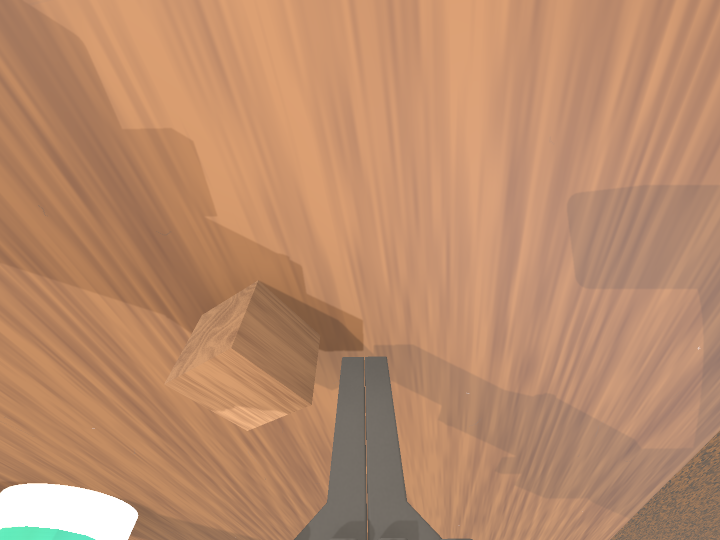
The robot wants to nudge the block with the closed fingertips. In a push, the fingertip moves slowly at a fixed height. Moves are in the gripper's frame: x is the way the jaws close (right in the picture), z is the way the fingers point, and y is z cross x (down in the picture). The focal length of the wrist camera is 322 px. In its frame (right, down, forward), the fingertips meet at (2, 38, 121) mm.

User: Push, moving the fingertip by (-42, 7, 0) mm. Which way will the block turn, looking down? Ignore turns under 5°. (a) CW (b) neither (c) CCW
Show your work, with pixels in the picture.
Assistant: The push goes from (364, 371) to (257, 384).
In the picture, it goes mostly left.
The center of mass is at (252, 356). Projected to the push's height, it's at (254, 352).
The push's line passes below the center of mass.
Pushing left, below the center of mass, turns it clockwise.
Answer: a

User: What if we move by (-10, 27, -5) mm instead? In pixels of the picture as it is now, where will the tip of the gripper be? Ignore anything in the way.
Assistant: (340, 421)
